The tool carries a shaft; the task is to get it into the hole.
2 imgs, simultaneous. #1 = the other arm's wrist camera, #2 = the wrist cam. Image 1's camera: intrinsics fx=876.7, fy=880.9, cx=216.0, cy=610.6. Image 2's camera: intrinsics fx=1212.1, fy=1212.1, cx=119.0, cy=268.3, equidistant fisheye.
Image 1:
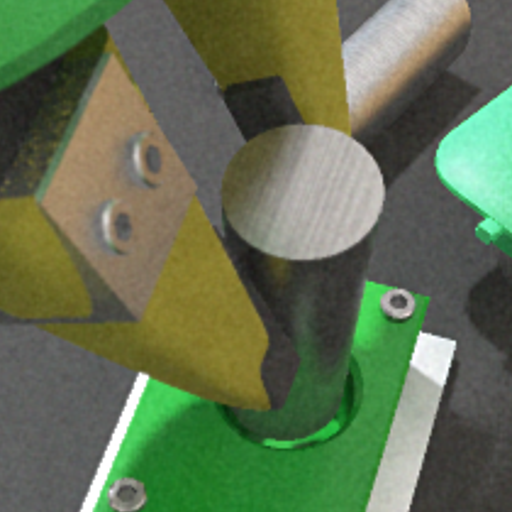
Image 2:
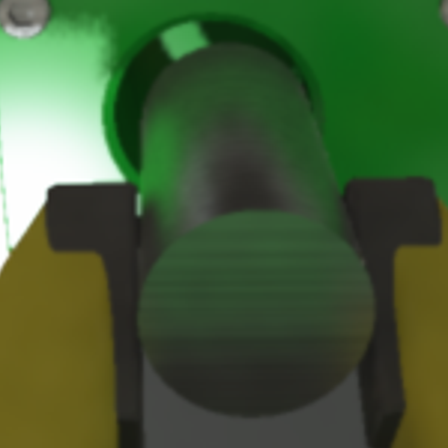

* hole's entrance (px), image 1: [287, 384]
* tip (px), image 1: [284, 388]
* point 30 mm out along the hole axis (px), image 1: [301, 268]
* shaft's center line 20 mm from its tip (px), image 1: [290, 324]
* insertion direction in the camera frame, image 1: [0.01, 0.35, 0.94]
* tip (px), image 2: [226, 123]
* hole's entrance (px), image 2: [212, 120]
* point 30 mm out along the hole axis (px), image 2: [203, 221]
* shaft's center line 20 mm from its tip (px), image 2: [236, 187]
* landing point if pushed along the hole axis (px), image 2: [226, 120]
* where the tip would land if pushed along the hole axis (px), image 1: [284, 392]
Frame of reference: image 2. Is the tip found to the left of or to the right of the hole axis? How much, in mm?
right, 1.7 mm
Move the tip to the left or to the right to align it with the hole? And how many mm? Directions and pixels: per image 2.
left, 1.7 mm
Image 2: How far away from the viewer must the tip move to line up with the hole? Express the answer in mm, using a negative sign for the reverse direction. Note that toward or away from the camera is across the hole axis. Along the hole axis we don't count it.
0.1
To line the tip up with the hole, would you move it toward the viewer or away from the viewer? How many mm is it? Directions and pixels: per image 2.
away, 0.1 mm
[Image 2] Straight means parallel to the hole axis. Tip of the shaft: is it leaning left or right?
Left.
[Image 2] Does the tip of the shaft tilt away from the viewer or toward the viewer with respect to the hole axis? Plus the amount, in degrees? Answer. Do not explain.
away, 0.5°
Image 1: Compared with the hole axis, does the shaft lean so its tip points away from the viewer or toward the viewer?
away
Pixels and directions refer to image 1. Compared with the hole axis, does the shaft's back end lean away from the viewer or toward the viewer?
toward
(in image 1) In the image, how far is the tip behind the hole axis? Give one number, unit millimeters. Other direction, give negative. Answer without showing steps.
-1.7
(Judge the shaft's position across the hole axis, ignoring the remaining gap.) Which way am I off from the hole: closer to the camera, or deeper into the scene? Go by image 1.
Closer to the camera.
